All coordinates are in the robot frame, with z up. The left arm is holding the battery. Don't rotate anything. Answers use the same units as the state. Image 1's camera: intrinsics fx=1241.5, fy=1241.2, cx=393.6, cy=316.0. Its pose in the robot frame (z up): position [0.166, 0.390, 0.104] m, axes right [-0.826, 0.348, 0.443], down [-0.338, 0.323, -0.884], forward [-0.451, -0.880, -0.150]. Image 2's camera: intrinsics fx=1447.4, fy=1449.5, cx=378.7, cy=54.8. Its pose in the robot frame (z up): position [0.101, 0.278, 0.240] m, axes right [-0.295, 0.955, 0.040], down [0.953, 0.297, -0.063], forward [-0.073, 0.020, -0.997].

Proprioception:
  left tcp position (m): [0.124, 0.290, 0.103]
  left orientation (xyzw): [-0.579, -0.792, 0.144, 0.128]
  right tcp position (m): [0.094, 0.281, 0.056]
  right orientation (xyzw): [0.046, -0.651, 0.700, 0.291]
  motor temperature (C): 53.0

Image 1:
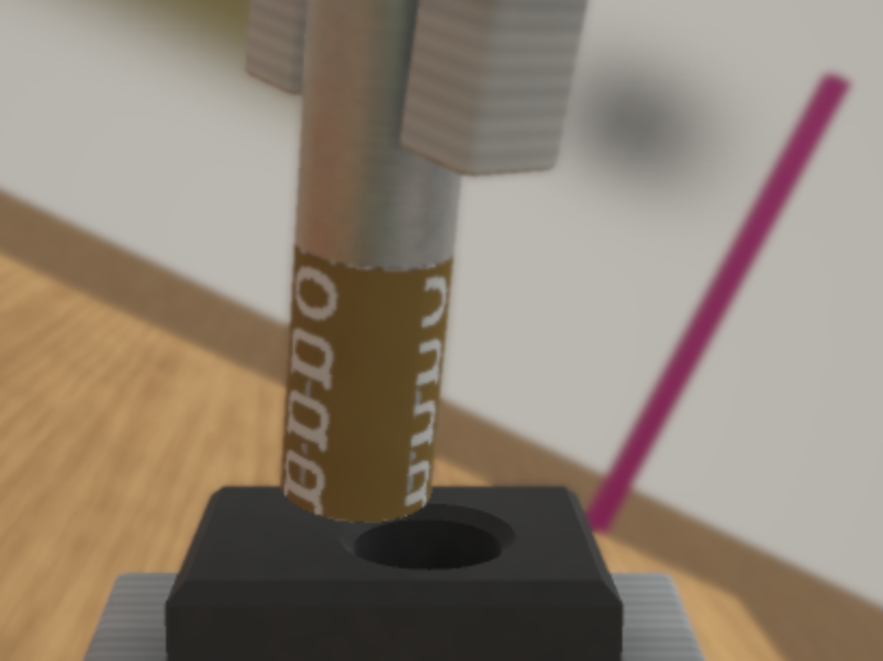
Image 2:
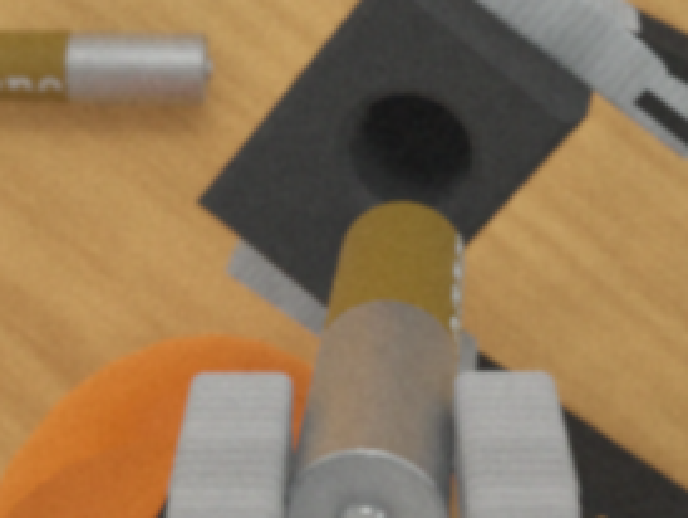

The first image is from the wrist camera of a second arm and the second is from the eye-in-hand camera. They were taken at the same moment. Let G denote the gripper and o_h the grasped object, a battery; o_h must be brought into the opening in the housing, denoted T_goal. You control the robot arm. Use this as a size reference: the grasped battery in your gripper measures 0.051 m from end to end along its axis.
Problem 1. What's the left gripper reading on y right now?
0.290
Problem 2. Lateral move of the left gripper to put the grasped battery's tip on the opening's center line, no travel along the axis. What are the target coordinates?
[0.116, 0.286, 0.106]
